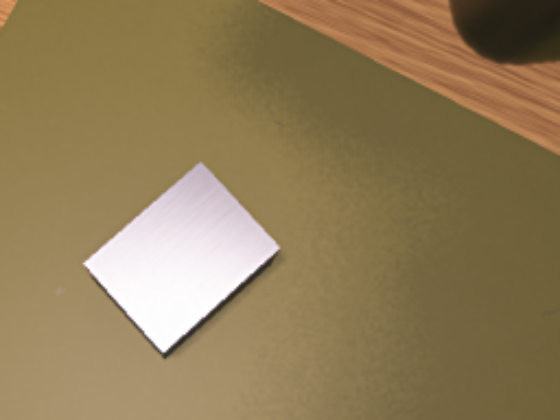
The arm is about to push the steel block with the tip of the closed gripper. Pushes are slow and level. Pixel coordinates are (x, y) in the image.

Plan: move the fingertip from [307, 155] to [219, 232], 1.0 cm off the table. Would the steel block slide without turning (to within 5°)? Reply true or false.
true
